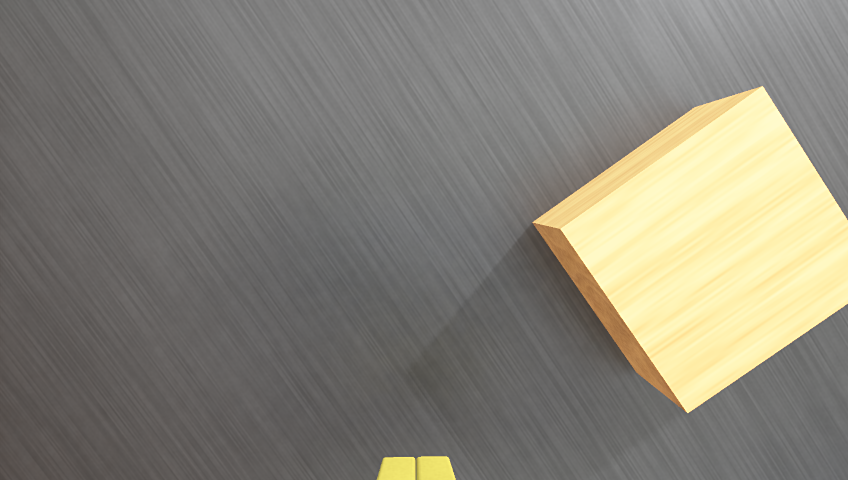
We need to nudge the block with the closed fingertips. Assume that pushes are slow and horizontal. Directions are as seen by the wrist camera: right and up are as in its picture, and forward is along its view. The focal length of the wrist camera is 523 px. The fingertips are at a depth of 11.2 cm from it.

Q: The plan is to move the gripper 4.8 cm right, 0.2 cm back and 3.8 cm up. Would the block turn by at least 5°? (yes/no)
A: no

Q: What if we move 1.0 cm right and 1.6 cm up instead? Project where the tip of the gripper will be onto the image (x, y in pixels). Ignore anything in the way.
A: (464, 392)

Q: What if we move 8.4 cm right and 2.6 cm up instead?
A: (811, 347)

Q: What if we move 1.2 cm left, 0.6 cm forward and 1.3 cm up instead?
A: (362, 398)
